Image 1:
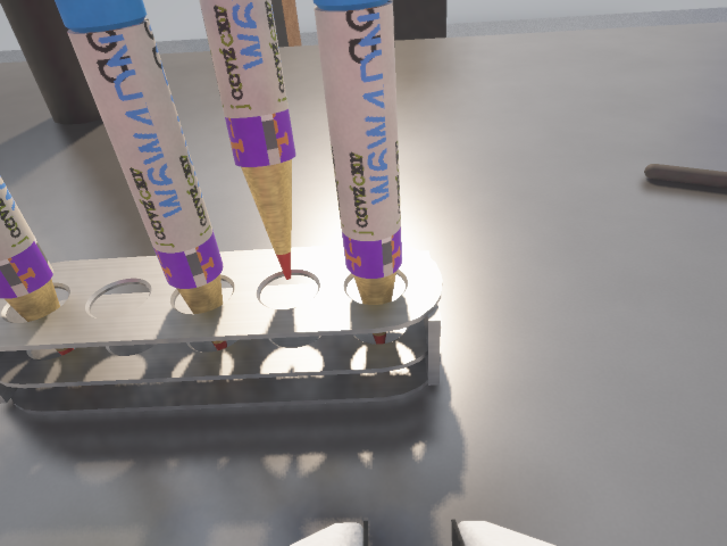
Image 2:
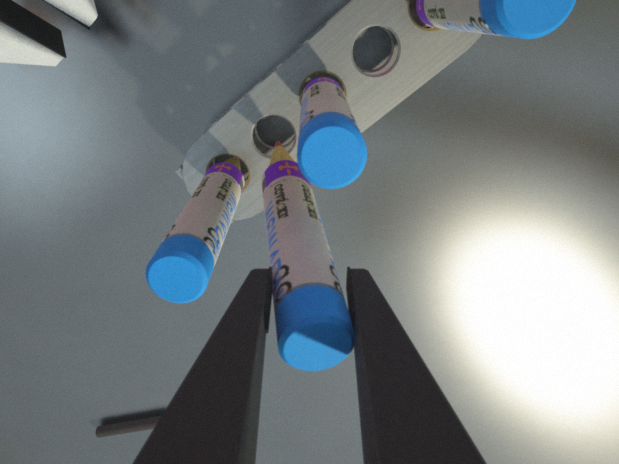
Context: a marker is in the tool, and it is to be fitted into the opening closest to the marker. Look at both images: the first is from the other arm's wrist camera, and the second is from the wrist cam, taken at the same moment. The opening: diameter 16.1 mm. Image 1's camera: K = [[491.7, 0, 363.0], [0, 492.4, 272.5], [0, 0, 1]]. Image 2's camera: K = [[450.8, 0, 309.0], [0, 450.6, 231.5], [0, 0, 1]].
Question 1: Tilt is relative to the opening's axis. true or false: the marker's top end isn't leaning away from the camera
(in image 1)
false

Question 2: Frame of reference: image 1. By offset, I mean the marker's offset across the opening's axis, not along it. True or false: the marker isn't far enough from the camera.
False

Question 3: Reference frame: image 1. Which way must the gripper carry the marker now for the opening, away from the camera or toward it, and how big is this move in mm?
Toward the camera, 2.4 mm.

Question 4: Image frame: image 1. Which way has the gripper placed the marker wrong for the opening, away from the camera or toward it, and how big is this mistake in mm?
Away from the camera, 2.4 mm.
